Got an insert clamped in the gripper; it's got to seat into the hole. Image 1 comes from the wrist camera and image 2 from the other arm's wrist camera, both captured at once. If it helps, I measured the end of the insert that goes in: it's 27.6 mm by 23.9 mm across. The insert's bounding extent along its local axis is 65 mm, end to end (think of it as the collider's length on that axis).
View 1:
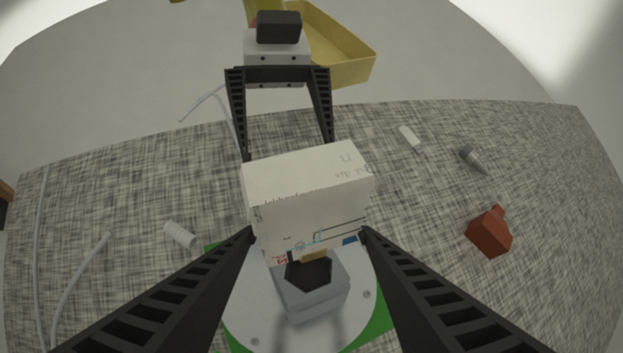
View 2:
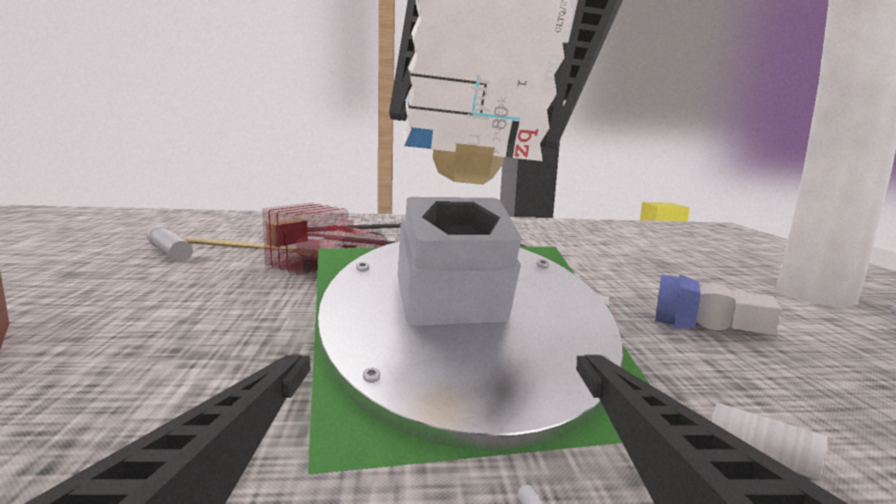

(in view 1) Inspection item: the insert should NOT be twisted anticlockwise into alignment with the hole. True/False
False
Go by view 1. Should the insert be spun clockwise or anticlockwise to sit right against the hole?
anticlockwise
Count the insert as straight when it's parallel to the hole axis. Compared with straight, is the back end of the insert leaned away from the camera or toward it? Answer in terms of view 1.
Toward the camera
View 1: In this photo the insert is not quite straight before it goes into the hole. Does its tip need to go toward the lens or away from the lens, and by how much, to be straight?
Toward the lens, 6°
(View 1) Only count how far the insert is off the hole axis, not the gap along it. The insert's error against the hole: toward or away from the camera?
Away
